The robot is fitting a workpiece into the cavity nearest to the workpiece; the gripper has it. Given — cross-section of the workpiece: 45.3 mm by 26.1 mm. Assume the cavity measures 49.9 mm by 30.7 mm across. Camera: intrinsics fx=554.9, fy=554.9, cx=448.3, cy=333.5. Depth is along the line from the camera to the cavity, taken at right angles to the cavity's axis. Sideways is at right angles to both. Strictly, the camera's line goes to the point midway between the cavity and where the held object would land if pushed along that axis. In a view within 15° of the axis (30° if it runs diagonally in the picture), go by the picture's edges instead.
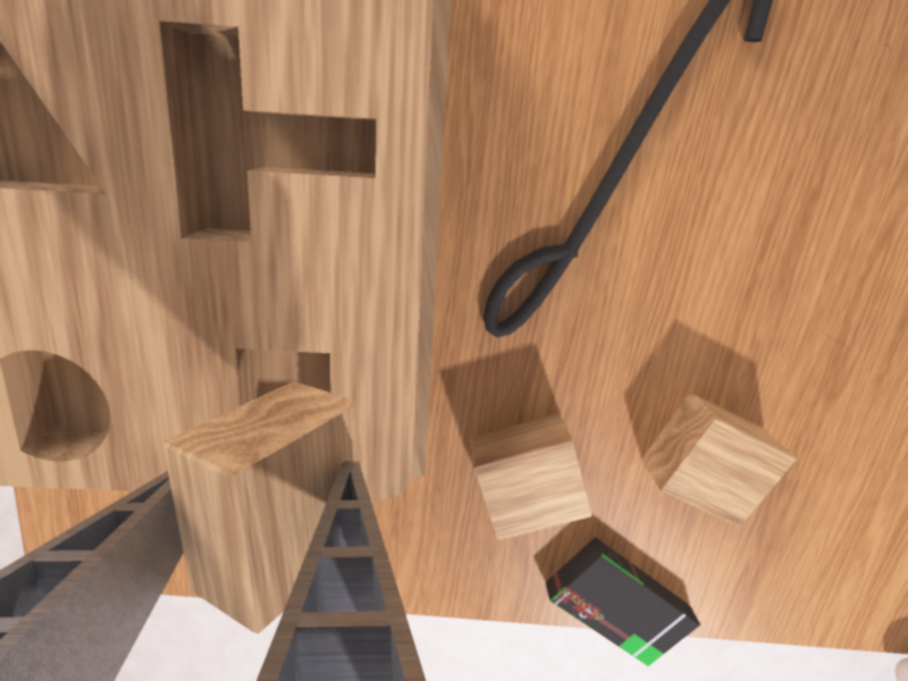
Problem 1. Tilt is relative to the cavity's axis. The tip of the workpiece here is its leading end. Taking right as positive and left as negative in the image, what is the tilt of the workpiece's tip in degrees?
30°
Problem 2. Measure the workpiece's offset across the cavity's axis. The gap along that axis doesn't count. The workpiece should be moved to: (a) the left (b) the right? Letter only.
a
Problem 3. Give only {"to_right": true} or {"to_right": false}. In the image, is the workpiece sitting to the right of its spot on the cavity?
{"to_right": true}
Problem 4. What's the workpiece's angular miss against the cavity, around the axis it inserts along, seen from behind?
3 degrees counterclockwise
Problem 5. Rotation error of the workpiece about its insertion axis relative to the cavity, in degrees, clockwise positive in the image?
-3
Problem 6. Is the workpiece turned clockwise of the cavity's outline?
No.
